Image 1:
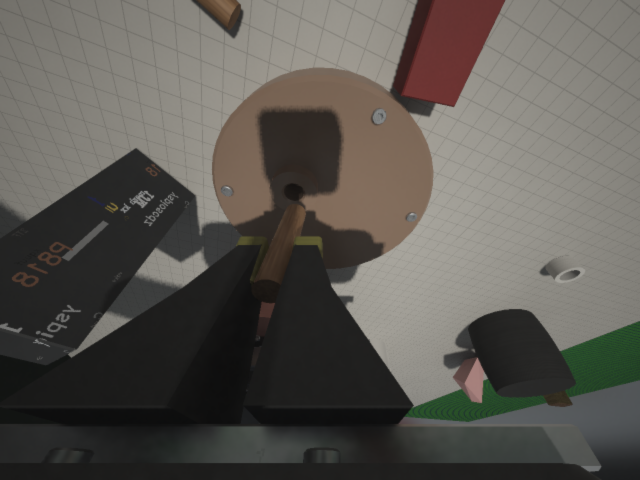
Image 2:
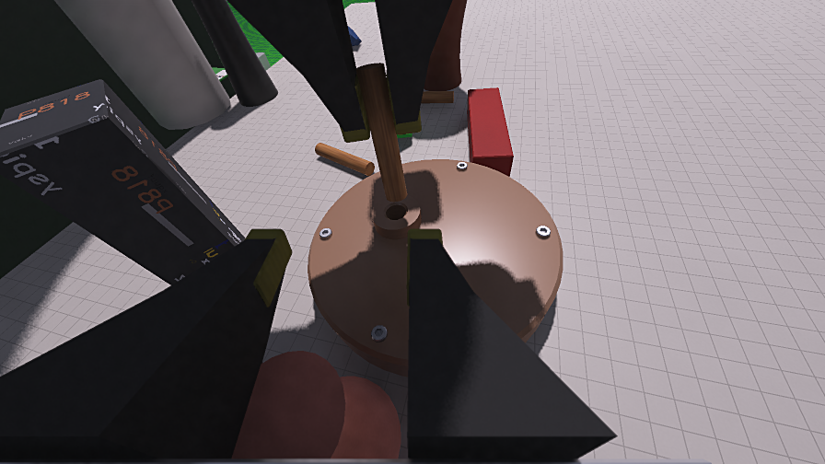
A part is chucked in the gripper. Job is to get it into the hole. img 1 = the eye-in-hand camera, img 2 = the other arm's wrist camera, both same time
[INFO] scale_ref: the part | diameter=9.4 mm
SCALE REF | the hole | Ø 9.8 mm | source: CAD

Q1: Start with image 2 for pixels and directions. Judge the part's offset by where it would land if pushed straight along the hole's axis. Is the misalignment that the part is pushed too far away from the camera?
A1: No

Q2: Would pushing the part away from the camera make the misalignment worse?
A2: No

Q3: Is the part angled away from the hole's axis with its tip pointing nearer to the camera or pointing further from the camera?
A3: nearer

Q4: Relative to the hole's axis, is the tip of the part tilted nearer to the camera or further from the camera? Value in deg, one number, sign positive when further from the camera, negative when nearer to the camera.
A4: -11

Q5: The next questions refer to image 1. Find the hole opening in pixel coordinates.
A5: (293, 193)

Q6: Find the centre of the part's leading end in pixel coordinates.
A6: (295, 213)

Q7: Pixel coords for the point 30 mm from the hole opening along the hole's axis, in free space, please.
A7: (284, 234)

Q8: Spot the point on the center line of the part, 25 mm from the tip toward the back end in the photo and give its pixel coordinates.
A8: (285, 242)

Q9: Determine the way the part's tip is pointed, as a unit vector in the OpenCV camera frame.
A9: [0.02, -0.54, 0.84]

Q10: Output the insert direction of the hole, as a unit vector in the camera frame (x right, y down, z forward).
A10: [0.00, -0.69, 0.72]

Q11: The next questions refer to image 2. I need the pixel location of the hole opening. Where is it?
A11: (395, 210)

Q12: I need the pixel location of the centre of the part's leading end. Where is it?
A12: (396, 195)

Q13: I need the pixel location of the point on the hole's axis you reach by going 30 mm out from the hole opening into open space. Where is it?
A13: (384, 158)

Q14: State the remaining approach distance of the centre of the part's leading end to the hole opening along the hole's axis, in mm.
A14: 12.1 mm

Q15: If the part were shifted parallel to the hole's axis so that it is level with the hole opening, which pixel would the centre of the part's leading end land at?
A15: (400, 214)

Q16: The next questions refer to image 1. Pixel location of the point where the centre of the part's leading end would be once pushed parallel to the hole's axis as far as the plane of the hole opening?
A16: (298, 198)
